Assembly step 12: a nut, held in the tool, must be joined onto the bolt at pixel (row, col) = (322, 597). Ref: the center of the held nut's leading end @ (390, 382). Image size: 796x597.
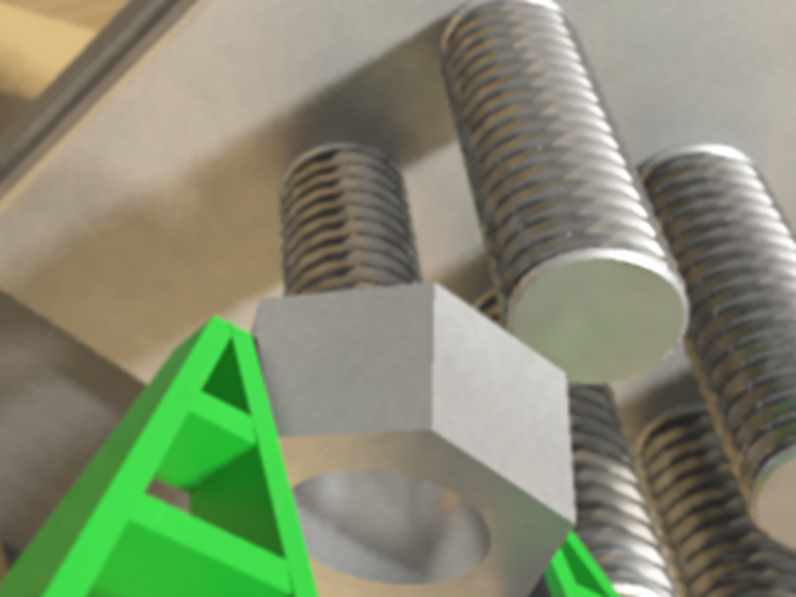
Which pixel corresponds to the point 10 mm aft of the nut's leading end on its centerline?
(385, 487)

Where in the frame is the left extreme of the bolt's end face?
(513, 335)

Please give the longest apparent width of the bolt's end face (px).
173

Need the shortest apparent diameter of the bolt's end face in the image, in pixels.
125

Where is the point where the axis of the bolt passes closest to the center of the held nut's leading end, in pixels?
(609, 356)

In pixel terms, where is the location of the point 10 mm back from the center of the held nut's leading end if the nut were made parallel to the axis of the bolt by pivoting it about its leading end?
(402, 475)

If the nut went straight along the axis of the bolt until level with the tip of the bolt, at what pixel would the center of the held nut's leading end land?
(385, 348)

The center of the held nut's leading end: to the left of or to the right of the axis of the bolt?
left

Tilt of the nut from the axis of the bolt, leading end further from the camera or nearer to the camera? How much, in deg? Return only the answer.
8.3° nearer

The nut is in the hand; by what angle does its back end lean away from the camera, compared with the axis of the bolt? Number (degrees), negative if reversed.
+8.3

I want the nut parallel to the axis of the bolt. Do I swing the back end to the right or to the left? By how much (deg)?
9.7° right

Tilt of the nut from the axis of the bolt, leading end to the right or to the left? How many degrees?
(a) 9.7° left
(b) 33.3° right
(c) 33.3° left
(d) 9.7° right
d
